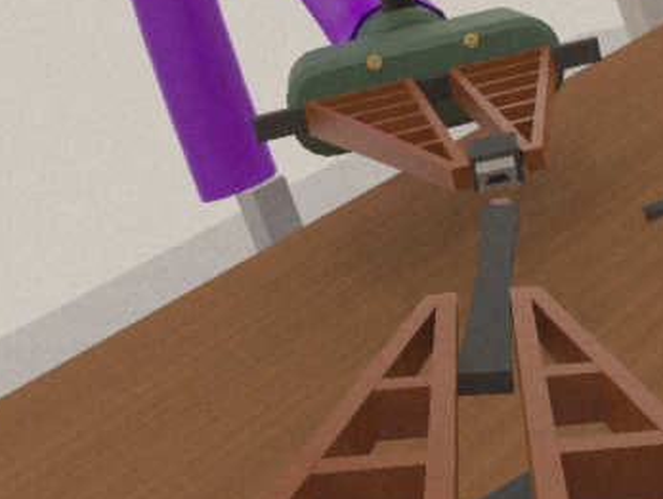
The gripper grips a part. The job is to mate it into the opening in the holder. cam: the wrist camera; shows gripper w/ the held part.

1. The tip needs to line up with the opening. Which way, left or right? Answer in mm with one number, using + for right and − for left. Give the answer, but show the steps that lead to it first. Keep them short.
Tip at (501, 202), opening at (497, 178)
Gap along the axis ≈ 16.7 mm
Pushed straight in, it lands at (497, 179)
Its miss has a component of 0.1 px right
Scale that way ≈ 4.77 px/mm
Offset = 0.1 / 4.77 = 0.0 mm
Answer: 0.0
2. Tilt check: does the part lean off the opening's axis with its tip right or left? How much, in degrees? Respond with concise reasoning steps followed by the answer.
Tip at (501, 202)
50 mm back along its center line: (491, 300)
If it were straight, that would be at (514, 298)
The difference has a component of 22.6 px left
At about 6.77 px/mm, that's 22.6 / 6.77 = 3.3 mm
Its rear end leans asin(3.3 / 50) = 4° that way, so its tip points right
Answer: Right, 4°
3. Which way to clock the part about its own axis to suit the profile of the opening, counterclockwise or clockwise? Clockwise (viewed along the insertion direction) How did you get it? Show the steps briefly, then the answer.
Across its tip, its midline runs from (488, 202) to (513, 201)
Matched to the opening, that would run from (488, 204) to (513, 199)
So it's rolled about 8° clockwise
Answer: Counterclockwise
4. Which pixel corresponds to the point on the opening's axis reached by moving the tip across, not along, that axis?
(500, 201)
